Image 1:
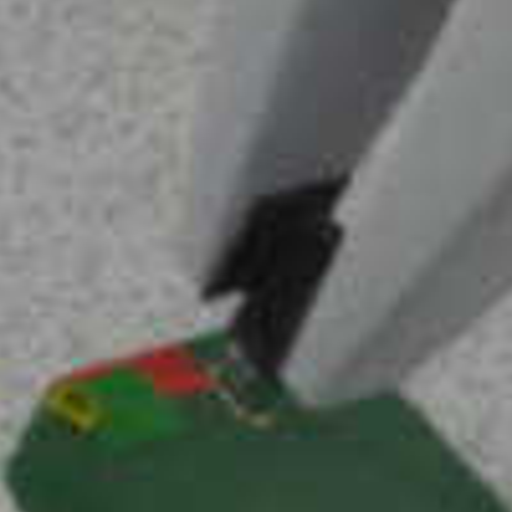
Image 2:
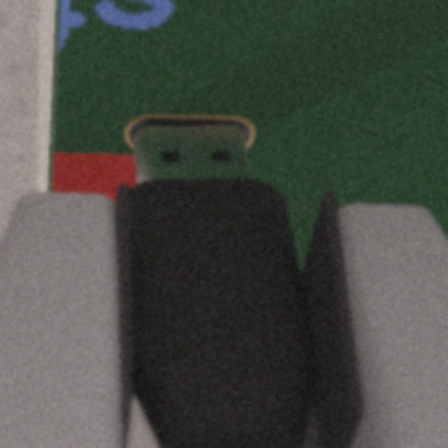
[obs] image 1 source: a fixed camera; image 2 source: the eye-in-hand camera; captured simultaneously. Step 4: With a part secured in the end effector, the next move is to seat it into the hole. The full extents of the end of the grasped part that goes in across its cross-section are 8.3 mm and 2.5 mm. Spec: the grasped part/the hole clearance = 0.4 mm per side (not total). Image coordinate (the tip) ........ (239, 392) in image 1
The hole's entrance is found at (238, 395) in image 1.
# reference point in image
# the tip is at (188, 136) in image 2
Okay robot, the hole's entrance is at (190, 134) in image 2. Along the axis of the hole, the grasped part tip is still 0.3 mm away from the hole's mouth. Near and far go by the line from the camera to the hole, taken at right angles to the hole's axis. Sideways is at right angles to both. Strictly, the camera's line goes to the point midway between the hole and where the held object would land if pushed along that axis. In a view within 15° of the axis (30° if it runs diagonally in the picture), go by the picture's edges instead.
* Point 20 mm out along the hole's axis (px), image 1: (307, 281)
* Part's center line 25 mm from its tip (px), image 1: (330, 255)
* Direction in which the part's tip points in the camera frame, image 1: [-0.34, 0.73, 0.60]
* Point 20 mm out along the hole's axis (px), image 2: (208, 350)
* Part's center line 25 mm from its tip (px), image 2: (228, 417)
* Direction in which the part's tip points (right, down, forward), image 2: [-0.05, -0.81, 0.58]
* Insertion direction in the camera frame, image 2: [-0.01, -0.81, 0.59]
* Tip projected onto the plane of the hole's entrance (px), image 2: (188, 133)
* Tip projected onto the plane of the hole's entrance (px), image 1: (238, 394)

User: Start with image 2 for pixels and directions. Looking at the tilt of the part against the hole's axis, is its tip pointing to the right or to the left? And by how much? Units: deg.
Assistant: Left, 2 degrees

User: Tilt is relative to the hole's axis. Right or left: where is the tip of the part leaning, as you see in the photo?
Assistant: left

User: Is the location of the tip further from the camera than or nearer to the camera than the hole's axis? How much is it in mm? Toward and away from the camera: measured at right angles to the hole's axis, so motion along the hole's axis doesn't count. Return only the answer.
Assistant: Nearer, 0.2 mm

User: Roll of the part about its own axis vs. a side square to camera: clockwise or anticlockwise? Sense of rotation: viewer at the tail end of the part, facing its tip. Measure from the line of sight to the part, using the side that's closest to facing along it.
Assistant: Clockwise

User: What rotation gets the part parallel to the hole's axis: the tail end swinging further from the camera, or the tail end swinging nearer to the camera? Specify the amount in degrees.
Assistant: Nearer, 1 degree

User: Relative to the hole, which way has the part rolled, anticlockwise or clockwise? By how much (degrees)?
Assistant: 0 degrees

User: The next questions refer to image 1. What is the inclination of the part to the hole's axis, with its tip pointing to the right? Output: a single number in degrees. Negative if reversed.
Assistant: -2

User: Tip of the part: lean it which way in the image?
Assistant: Right

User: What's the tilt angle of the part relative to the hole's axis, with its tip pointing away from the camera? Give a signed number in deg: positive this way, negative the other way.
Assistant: 1
